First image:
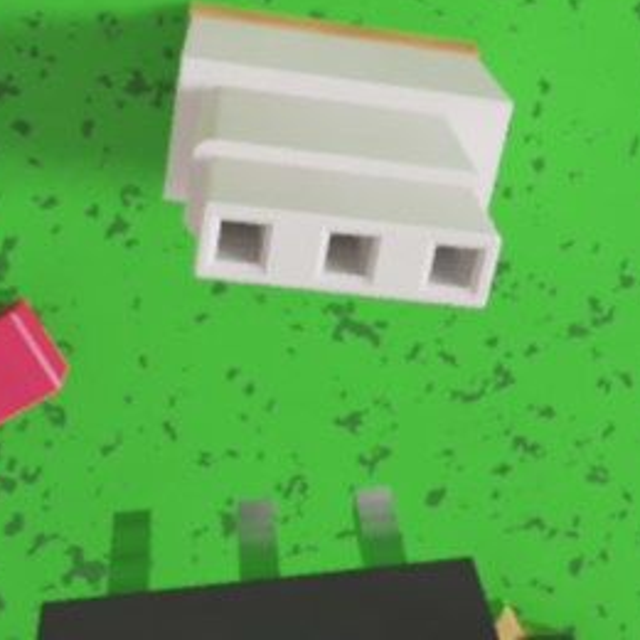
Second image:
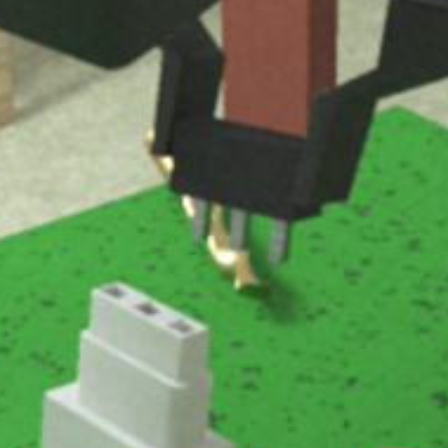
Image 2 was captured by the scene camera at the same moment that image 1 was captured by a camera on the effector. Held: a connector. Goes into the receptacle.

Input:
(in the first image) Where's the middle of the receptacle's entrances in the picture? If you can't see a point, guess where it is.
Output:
(348,258)

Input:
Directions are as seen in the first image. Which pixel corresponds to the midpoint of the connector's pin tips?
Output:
(254,511)

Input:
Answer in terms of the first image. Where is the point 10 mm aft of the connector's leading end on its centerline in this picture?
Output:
(262,609)

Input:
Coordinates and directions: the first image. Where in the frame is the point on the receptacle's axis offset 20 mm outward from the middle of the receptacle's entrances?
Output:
(371,379)

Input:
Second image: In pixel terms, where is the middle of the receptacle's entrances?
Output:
(149,308)

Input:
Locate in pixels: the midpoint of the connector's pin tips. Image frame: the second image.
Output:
(238,249)

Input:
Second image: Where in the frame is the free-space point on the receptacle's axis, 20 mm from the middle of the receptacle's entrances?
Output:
(156,232)

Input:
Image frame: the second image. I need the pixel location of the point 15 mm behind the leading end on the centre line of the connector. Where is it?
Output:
(245,190)

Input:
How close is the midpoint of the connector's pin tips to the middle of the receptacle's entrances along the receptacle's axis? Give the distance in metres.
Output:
0.013 m

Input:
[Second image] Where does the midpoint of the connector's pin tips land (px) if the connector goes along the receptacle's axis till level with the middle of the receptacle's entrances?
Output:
(233,298)

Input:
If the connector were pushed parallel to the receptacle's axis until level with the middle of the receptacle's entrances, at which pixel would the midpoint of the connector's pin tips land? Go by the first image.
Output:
(254,417)

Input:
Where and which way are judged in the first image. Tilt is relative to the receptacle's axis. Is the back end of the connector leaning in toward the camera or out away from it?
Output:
away

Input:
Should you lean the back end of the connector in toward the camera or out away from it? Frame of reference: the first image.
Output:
toward

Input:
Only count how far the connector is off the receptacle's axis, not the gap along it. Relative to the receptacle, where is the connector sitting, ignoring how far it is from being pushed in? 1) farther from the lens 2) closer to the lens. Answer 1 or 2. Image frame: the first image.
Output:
1

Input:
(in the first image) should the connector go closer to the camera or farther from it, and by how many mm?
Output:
closer to the camera, 20 mm

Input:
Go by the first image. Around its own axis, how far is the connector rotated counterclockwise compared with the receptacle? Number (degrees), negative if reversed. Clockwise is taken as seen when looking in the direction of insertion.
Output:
8

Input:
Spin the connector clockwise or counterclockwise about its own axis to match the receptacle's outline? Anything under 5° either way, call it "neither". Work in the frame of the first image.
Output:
Clockwise

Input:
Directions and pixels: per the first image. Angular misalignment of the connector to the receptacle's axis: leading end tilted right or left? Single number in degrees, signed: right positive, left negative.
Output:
-4

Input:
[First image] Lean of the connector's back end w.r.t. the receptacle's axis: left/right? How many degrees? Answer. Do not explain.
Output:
4° right

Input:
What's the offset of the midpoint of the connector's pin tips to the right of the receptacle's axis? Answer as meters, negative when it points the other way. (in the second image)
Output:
0.020
